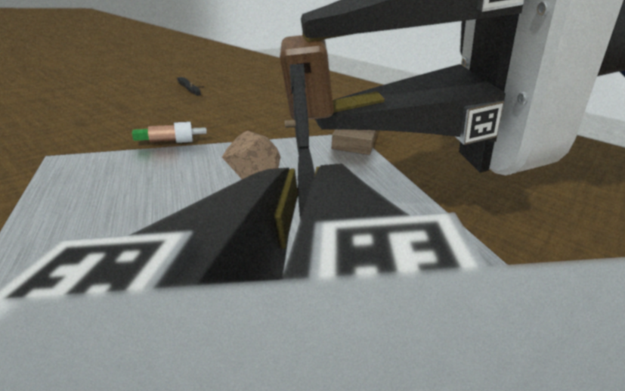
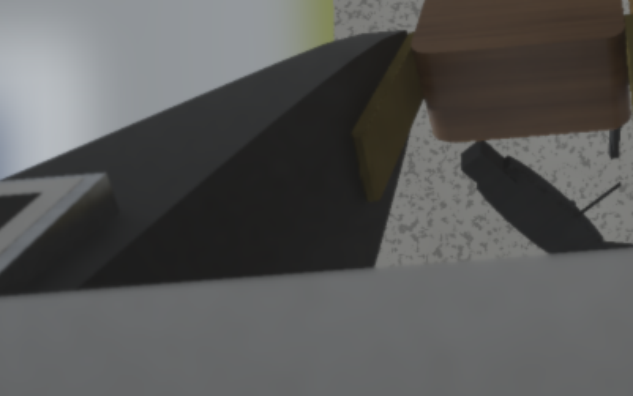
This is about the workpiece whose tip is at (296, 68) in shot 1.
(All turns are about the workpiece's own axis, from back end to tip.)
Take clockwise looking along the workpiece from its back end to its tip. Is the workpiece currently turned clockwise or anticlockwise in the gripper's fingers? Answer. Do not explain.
clockwise
